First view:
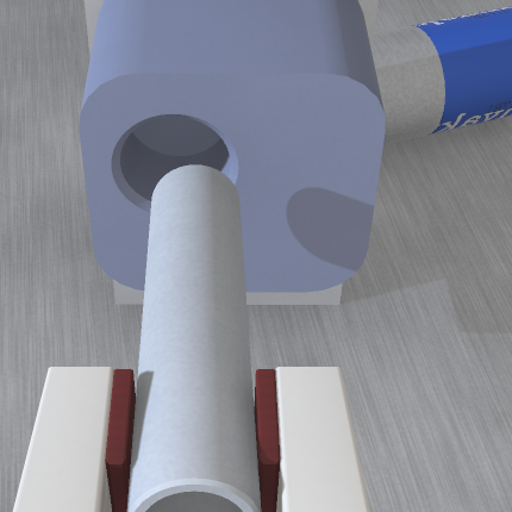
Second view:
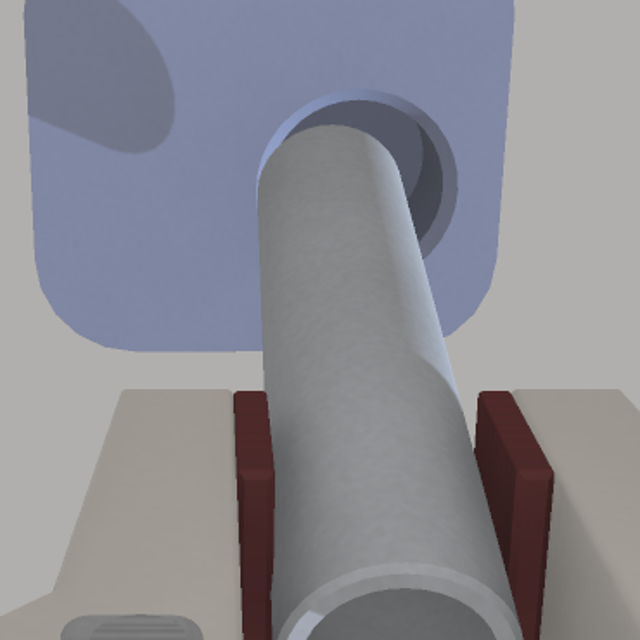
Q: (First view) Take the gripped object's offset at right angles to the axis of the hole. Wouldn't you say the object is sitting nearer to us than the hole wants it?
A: No

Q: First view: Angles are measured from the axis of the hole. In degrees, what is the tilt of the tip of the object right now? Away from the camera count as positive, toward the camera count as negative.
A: +9°

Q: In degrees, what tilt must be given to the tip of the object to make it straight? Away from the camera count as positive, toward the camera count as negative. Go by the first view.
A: -9°

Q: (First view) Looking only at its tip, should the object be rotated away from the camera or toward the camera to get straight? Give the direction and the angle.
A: Toward the camera, 9°

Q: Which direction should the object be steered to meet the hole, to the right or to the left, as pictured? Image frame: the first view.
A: It should be steered to the left.

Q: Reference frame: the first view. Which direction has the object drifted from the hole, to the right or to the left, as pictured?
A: It has drifted to the right.

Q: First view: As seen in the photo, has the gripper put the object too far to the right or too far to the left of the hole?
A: It has put it too far to the right.
